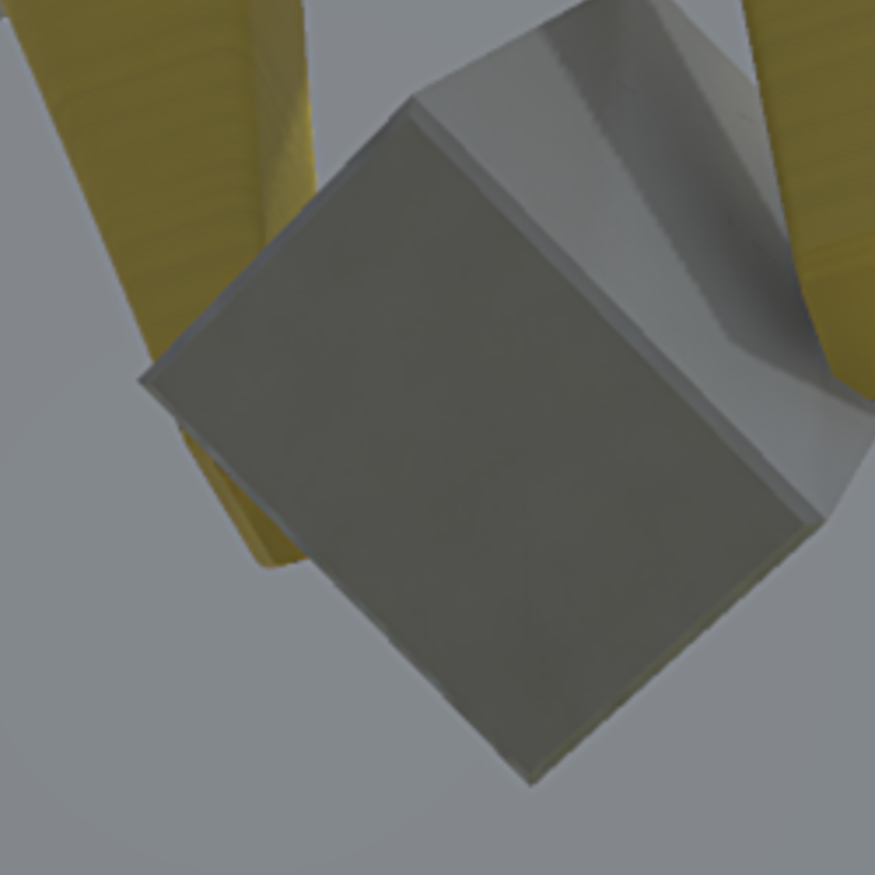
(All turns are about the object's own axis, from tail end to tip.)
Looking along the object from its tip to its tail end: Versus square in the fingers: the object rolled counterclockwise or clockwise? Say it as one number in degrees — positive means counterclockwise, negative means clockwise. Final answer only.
28
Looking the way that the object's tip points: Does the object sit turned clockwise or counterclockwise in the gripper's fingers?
Clockwise
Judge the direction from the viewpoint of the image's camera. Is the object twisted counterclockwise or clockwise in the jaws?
Counterclockwise
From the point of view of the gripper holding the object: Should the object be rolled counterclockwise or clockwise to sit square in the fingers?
Counterclockwise
